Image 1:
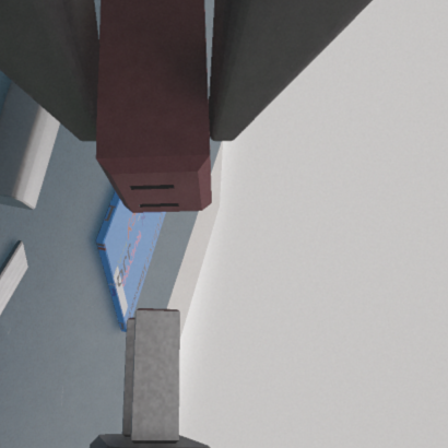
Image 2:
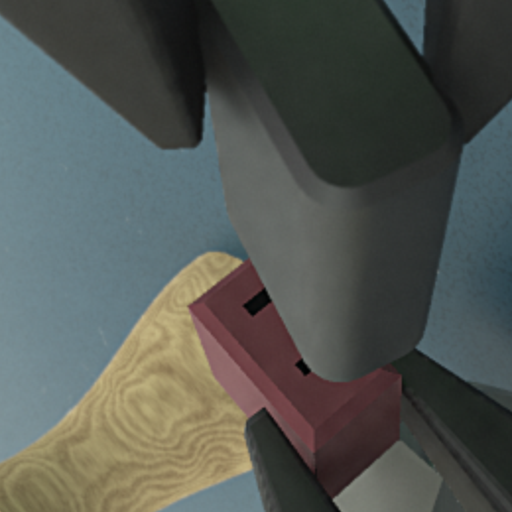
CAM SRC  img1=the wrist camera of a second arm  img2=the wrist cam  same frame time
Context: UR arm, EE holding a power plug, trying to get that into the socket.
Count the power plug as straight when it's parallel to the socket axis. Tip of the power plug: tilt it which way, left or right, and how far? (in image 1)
1.7° to the left
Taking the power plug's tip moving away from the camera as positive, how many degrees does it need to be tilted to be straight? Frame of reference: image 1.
-2.1°
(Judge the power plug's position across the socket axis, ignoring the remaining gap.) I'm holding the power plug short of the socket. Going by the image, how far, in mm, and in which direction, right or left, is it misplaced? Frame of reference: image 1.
0.7 mm, left
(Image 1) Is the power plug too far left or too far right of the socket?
left
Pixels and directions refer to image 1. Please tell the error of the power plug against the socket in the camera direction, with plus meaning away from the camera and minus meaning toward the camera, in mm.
-9.2 mm
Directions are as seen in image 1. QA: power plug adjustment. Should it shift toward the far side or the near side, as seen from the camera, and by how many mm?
Far side, 9.2 mm
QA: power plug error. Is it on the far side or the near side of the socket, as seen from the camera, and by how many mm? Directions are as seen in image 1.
Near side, 9.2 mm
